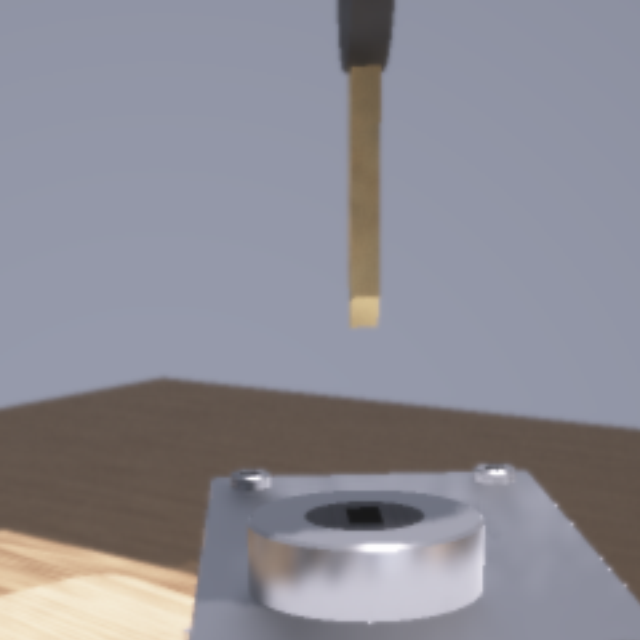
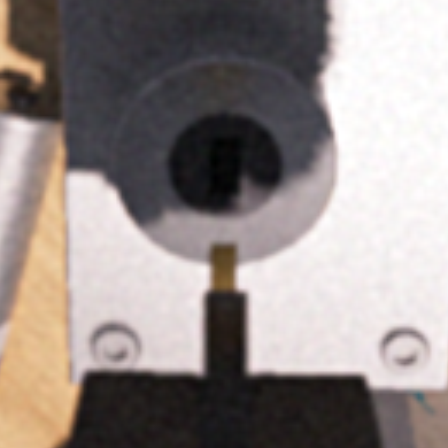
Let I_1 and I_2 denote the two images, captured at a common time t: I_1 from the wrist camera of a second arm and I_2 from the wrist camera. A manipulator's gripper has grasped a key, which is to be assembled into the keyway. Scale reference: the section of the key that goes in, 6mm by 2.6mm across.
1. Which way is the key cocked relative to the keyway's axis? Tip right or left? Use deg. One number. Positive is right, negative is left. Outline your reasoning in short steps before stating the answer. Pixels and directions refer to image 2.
Tip at (223, 251)
30 mm back along its center line: (223, 414)
If it were straight, that would be at (222, 414)
The difference has a component of 0.2 px right
At about 12.2 px/mm, that's 0.2 / 12.2 = 0.0 mm
Its tail end leans asin(0.0 / 30) = 0° that way
Final answer: 0

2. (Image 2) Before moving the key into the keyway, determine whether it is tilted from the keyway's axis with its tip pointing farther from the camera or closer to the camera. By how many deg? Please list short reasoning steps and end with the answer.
If it were straight, the key would be seen about 26° from end-on
It's seen about 26° from end-on
Its tail end leans 26 - 26 = 0°
Final answer: 0 deg

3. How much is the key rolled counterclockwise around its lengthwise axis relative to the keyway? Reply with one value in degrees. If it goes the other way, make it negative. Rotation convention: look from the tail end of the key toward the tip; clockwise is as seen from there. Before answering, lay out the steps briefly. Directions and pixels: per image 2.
Across its tip, its midline runs from (209, 251) to (236, 251)
Matched to the keyway, that would run from (209, 251) to (236, 251)
So it's rolled about 0°
Final answer: 0
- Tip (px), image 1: (363, 326)
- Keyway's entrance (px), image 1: (364, 515)
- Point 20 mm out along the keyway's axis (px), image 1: (365, 315)
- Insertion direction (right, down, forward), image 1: [0.04, 0.96, 0.29]
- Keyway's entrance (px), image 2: (225, 166)
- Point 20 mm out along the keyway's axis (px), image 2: (225, 252)
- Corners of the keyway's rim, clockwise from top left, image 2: (209, 135), (242, 136), (241, 197), (208, 196)
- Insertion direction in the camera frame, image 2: [0.00, -0.49, 0.87]
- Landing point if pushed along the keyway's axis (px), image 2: (223, 169)
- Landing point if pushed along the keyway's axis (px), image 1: (362, 516)
